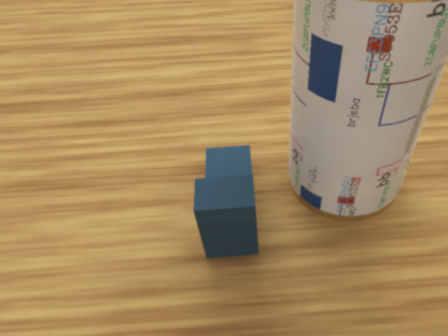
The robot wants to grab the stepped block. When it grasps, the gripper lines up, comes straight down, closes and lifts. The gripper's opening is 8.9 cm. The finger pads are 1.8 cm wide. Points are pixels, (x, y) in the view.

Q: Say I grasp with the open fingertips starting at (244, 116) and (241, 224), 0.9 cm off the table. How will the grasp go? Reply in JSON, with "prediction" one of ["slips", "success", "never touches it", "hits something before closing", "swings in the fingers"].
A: {"prediction": "hits something before closing"}
